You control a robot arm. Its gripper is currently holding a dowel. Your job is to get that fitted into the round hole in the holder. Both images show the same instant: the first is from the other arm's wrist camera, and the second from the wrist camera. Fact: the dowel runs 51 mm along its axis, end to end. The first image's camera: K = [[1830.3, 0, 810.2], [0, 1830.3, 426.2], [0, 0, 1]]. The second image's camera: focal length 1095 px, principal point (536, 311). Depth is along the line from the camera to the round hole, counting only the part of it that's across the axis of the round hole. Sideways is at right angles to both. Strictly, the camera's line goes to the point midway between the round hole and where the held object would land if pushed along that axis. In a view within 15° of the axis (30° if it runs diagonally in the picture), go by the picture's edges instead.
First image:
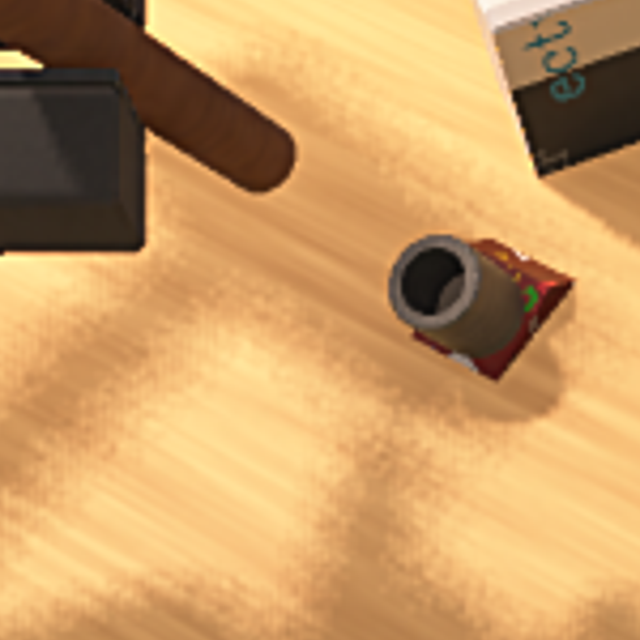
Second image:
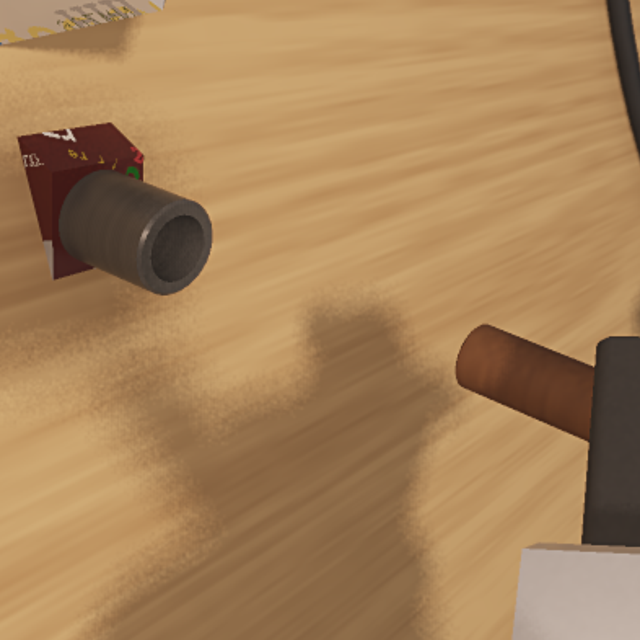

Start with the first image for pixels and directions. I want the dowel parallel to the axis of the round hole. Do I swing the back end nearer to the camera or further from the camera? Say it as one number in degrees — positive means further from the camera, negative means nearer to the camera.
-1
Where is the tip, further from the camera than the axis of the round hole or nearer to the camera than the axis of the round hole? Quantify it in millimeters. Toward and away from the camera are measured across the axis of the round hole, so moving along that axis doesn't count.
nearer, 1.5 mm
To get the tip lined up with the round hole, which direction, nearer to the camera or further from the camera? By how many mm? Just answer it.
further, 1.5 mm
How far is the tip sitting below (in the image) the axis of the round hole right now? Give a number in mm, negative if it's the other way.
-1.0
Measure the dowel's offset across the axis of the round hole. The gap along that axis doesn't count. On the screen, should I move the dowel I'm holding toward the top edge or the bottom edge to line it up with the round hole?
bottom
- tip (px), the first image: (265, 160)
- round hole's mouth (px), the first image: (432, 281)
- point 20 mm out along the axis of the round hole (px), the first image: (356, 231)
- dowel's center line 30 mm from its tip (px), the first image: (78, 37)
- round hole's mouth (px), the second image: (178, 248)
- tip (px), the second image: (472, 354)
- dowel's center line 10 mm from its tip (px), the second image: (550, 387)
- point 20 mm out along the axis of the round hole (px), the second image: (302, 299)
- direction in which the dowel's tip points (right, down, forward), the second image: [-0.85, -0.33, 0.41]
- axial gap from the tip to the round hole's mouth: 42.9 mm
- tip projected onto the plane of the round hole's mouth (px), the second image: (188, 239)
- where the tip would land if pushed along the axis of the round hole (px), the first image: (446, 280)
